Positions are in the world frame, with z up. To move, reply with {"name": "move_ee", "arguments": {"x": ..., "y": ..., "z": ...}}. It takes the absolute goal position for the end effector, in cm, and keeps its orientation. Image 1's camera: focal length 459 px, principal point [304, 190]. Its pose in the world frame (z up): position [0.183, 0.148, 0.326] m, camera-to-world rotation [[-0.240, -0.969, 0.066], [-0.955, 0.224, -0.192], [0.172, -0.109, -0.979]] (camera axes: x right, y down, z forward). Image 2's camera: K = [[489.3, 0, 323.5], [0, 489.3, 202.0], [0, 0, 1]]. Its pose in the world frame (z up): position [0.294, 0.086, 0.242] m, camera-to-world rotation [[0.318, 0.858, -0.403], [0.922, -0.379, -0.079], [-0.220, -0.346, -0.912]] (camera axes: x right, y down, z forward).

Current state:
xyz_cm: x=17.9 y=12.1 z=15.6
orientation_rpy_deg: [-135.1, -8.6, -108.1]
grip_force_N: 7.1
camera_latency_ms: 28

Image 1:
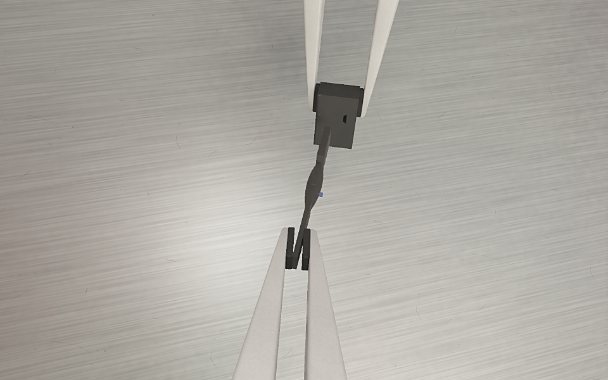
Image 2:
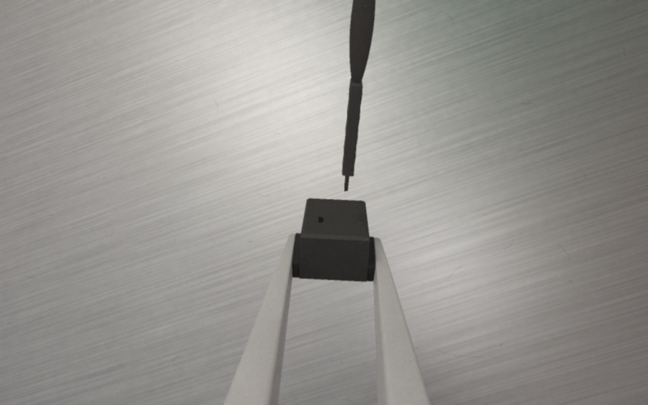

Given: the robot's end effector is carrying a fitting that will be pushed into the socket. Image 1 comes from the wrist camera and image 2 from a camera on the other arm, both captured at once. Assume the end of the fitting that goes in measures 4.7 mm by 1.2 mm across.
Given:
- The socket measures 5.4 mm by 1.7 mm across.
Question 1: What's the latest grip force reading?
7.1 N
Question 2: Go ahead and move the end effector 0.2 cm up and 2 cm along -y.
{"name": "move_ee", "arguments": {"x": 17.9, "y": 10.1, "z": 15.8}}
